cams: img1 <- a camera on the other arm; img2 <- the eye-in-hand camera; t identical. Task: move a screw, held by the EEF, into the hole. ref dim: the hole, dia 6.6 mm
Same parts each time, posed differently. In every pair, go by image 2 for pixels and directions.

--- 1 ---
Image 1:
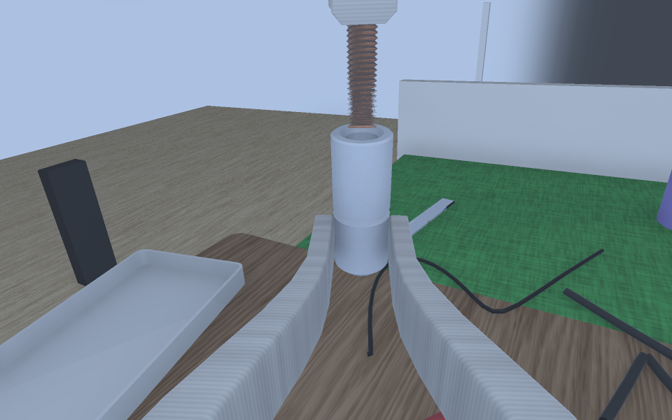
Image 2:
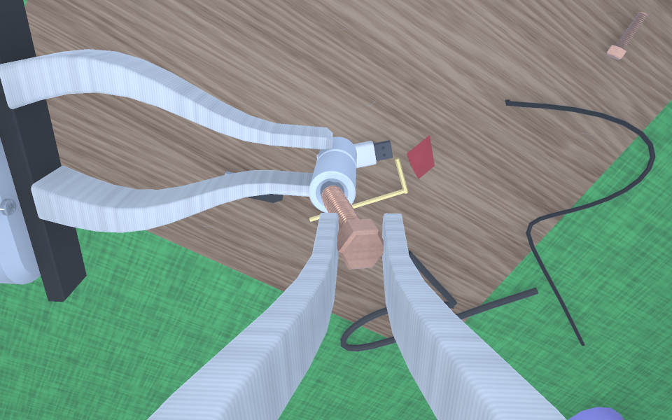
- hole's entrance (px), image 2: (331, 193)
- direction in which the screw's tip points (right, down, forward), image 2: [-0.25, -0.46, 0.85]

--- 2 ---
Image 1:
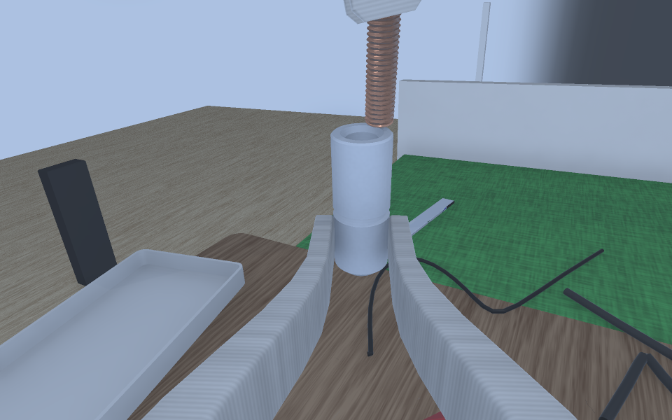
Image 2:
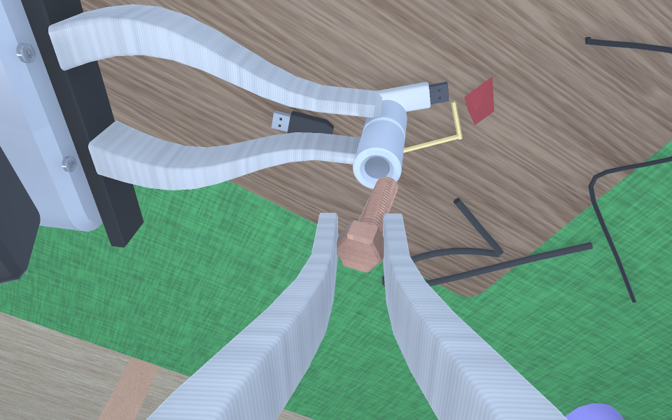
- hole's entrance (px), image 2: (376, 170)
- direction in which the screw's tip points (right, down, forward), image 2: [0.33, -0.58, 0.75]
